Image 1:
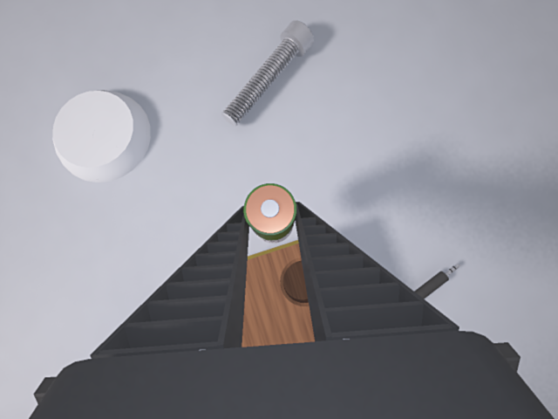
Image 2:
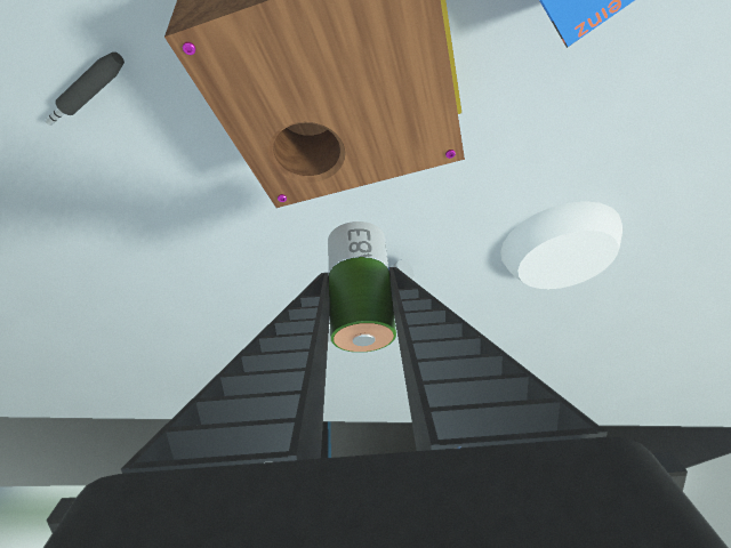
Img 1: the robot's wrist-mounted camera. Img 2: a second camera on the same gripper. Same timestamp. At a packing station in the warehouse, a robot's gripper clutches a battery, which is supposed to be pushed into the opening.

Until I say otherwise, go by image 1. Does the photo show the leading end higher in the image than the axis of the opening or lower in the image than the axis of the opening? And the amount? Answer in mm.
Higher, 37 mm
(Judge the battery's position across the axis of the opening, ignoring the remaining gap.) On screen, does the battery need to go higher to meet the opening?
No
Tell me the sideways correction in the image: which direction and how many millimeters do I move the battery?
Right, 20 mm
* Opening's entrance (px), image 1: (304, 281)
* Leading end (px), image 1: (273, 222)
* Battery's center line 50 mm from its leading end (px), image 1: (270, 208)
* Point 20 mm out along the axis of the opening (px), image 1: (306, 282)
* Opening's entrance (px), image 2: (306, 154)
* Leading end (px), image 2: (356, 240)
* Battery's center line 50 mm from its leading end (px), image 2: (363, 338)
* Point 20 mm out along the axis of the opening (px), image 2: (306, 188)
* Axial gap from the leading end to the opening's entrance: 16 mm
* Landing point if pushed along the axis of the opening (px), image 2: (354, 214)
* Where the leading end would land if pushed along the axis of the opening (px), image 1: (273, 225)
